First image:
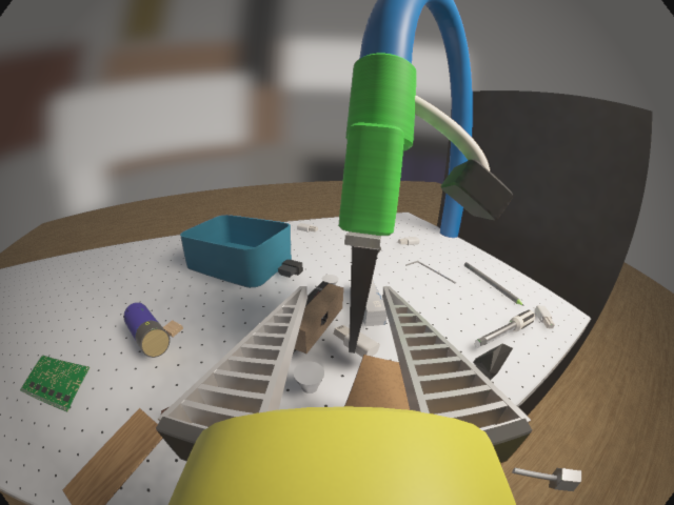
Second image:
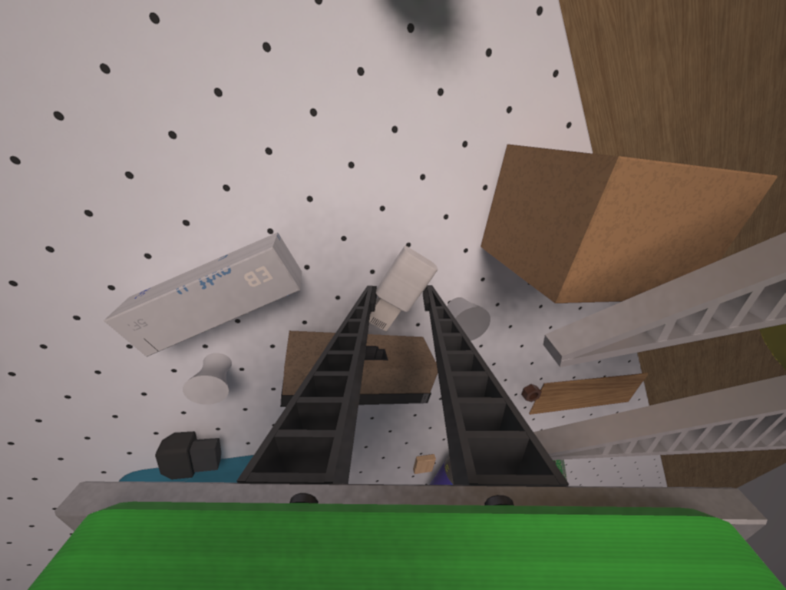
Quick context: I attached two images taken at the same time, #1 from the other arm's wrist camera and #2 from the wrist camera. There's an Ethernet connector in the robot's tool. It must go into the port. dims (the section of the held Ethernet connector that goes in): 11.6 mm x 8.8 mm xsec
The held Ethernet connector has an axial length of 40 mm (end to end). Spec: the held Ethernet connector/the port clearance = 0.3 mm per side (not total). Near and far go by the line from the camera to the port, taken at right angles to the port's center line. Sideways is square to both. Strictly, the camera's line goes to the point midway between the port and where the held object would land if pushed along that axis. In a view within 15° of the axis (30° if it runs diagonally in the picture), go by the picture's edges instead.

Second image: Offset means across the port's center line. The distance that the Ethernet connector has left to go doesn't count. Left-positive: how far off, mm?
2 mm

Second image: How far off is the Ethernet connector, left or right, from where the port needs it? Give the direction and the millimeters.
2 mm left

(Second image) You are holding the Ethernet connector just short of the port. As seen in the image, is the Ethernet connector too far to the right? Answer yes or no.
No

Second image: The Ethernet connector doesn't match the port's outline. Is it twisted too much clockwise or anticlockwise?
clockwise

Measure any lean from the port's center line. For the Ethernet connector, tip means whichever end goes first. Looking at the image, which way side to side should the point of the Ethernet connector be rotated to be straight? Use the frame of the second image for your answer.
Right

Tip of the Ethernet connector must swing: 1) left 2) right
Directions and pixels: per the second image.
2

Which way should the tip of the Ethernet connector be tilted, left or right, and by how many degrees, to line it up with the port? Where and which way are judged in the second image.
Right, 19 degrees

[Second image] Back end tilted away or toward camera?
away

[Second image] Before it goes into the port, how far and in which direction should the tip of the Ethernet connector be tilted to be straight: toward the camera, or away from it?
5° away from the camera

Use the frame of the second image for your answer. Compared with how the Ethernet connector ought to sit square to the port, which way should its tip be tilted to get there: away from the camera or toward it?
Away from the camera

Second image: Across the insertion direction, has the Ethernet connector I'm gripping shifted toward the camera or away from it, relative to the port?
It has shifted away from the camera.
